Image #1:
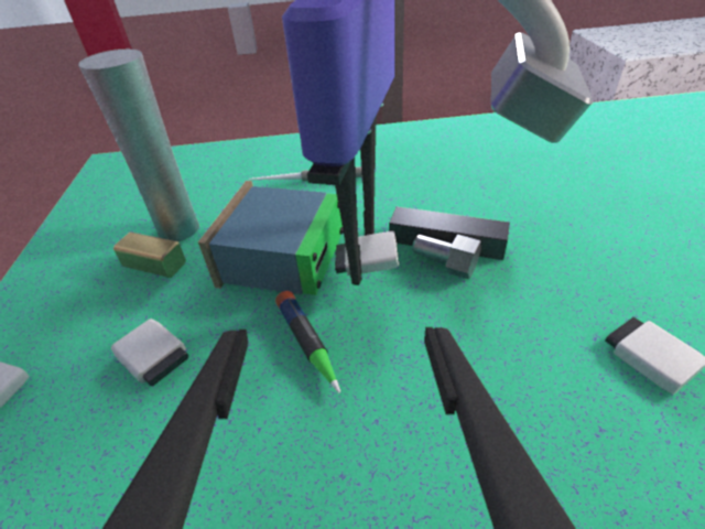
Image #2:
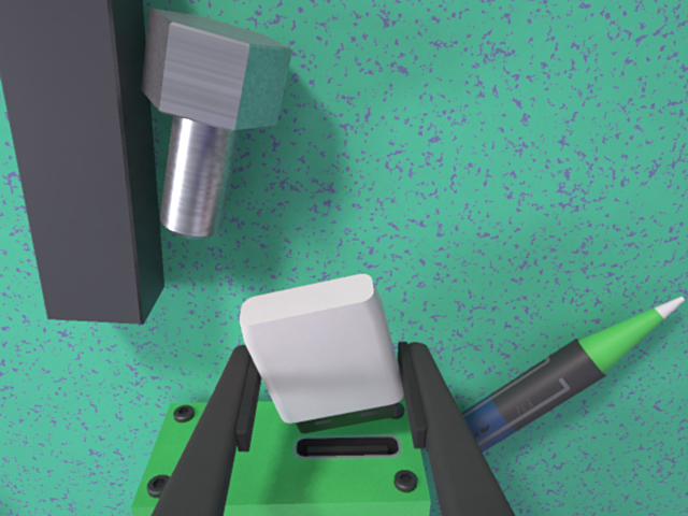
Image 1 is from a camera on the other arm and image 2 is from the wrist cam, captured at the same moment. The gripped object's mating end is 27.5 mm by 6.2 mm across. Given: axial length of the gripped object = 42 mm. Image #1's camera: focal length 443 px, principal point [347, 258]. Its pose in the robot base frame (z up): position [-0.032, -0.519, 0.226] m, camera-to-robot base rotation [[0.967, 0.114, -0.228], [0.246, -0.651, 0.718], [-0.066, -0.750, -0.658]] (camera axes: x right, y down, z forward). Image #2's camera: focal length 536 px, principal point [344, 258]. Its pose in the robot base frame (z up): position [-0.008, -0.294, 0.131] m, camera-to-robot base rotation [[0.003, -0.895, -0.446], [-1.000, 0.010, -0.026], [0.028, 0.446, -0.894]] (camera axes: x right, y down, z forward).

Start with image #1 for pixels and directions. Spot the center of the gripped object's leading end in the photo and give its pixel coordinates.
[336, 258]

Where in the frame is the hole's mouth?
[321, 257]

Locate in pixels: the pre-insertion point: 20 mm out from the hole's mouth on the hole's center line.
[349, 260]

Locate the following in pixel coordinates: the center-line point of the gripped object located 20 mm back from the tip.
[364, 254]

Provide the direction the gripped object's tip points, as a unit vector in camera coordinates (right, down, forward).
[-0.97, 0.16, 0.16]

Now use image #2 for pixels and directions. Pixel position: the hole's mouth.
[347, 446]

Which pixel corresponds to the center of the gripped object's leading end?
[348, 416]

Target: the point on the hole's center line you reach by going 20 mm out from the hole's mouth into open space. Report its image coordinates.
[347, 389]

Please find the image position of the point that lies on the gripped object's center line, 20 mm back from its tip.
[330, 366]

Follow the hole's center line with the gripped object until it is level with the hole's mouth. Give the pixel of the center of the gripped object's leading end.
[348, 446]

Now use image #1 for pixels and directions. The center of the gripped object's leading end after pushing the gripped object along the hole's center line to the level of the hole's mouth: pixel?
[321, 257]

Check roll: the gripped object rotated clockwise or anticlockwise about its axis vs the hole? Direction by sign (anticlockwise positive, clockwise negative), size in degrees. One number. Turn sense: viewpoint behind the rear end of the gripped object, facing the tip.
0.0

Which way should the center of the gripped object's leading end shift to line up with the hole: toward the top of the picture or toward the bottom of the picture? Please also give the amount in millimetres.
0.1 mm up

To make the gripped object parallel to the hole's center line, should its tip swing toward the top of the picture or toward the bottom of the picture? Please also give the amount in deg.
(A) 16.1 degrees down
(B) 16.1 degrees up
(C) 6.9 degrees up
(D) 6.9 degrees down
B

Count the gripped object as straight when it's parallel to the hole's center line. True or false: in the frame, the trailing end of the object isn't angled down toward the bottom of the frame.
True

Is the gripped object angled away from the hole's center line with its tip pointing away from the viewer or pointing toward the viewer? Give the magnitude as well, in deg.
3.8 degrees toward

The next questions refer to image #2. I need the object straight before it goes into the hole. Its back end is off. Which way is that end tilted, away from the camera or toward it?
Toward the camera.
